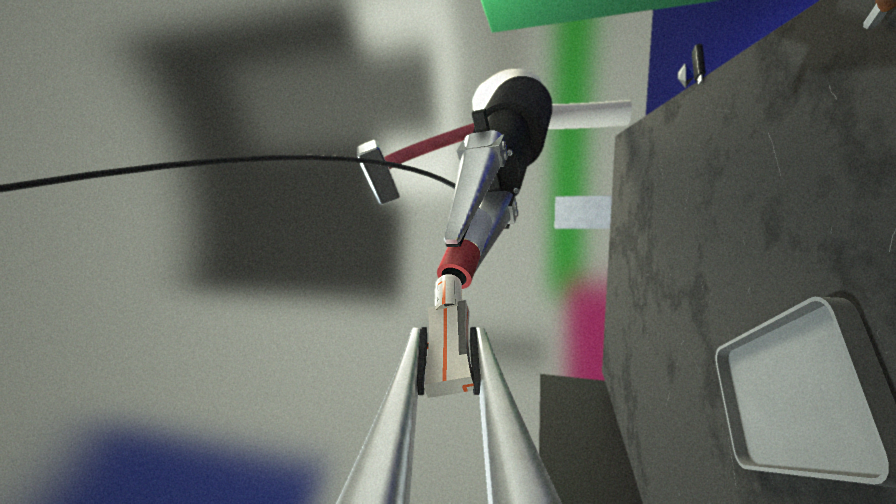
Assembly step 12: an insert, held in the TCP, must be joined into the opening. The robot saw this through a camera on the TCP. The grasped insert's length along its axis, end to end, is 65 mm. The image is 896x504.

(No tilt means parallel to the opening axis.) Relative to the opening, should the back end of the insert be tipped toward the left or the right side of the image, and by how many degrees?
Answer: Toward the left side, 14 degrees
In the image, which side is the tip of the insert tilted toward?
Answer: Left
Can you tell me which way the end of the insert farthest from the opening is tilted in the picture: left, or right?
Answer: Right
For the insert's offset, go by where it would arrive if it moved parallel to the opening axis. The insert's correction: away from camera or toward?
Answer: Away from the camera.
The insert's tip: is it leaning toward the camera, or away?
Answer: away
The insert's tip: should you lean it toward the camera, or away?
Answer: toward
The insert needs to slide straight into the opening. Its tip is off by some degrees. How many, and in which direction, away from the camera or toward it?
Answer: 16 degrees, away from the camera.
